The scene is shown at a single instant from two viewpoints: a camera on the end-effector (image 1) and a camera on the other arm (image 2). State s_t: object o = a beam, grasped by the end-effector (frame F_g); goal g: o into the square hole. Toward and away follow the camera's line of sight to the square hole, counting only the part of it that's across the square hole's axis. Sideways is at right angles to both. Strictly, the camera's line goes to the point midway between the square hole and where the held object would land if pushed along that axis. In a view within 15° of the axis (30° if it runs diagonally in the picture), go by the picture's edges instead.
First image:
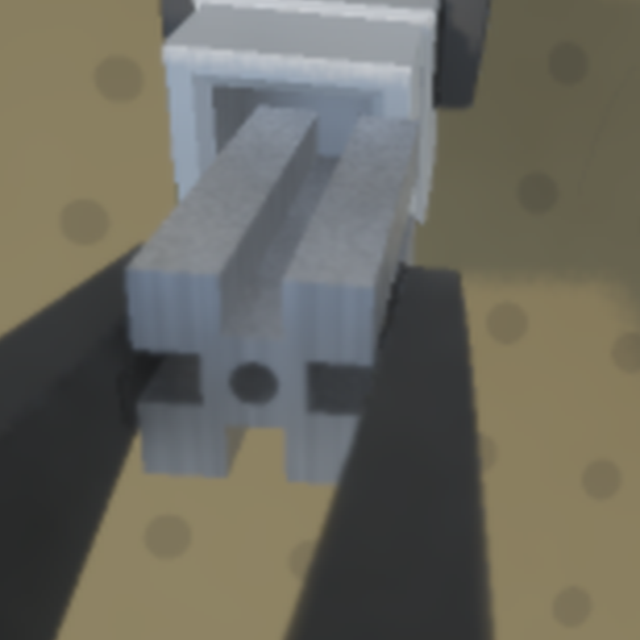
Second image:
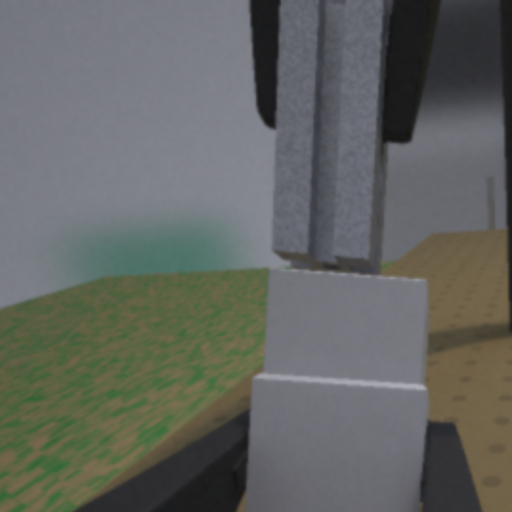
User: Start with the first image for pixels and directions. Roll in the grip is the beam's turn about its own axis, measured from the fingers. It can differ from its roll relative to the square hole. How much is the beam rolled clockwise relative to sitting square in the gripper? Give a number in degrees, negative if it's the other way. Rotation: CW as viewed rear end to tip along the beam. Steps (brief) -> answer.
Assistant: Across its tip, its midline runs from [260, 182] to [416, 195]
Square in the fingers, that would run from [260, 182] to [416, 195]
So it's rolled about 0°
=> 0
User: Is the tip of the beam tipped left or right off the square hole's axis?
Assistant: Right
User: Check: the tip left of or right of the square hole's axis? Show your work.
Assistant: Tip at [338, 189], square hole at [291, 170]
Gap along the axis ≈ 5.8 mm
Pushed straight in, it lands at [344, 171]
Its miss has a component of 50.0 px right
Scale that way ≈ 7.71 px/mm
Offset = 50.0 / 7.71 = 6.5 mm
=> Right
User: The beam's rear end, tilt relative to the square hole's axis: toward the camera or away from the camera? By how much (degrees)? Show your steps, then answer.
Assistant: If it were straight, the beam would be seen about 25° from end-on
It's seen about 21° from end-on
Its rear end leans 25 - 21 = 4° toward the camera, so its tip points away from the camera
=> Toward, 4°
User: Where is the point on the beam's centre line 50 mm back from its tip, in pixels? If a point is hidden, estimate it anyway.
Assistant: [258, 374]
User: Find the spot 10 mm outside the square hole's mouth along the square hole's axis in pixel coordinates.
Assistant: [277, 201]
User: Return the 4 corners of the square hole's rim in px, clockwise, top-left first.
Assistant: [207, 89], [369, 103], [367, 245], [217, 233]
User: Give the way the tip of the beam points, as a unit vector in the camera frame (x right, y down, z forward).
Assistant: [-0.04, -0.45, 0.89]
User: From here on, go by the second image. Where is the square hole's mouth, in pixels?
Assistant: [360, 295]
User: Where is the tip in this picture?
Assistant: [331, 267]
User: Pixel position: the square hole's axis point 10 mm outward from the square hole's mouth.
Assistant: [363, 251]
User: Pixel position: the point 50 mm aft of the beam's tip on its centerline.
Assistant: [342, 29]
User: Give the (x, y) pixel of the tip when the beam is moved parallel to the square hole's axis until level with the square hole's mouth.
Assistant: [329, 292]
